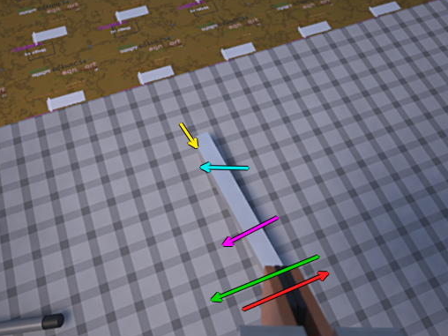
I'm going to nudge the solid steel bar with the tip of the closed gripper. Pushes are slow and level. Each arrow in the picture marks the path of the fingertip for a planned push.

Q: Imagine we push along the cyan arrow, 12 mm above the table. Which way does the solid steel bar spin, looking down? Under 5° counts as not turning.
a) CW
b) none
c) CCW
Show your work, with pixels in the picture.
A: The push goes from (247, 168) to (201, 167).
In the picture, it goes mostly left.
The center of mass is at (241, 212).
The push's line passes above the center of mass.
Pushing left, above the center of mass, turns it counterclockwise.
Answer: c
